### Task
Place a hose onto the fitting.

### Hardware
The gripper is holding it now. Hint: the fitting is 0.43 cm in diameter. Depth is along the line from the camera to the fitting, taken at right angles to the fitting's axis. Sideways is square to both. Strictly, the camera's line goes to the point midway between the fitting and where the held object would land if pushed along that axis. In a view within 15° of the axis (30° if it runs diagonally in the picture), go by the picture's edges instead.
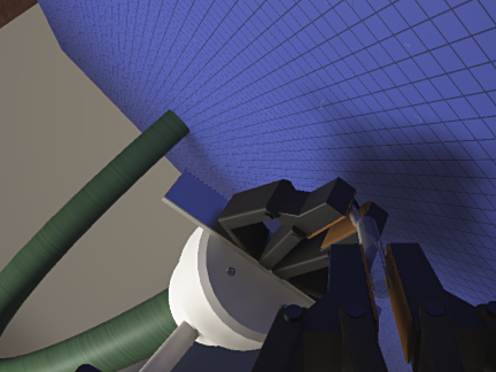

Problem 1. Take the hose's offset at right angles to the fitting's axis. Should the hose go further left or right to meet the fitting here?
left
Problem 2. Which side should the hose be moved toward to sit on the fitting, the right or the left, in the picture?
left
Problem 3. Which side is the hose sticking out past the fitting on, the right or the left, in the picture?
right
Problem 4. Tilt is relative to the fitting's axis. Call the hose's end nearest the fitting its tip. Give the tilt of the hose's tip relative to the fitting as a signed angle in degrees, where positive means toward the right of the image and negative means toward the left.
+6°
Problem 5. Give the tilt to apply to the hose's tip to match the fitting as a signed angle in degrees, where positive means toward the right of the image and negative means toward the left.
-6°
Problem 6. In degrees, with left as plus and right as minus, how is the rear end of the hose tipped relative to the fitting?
+6°
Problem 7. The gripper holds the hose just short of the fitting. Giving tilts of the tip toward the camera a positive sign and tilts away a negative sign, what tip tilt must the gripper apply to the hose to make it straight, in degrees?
-2°
